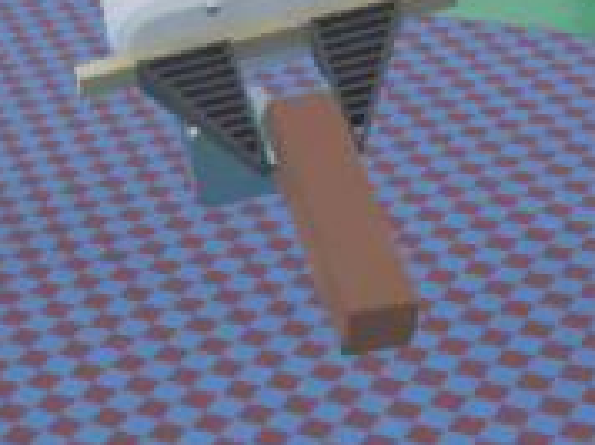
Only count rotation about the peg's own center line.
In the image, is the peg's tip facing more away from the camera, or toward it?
toward
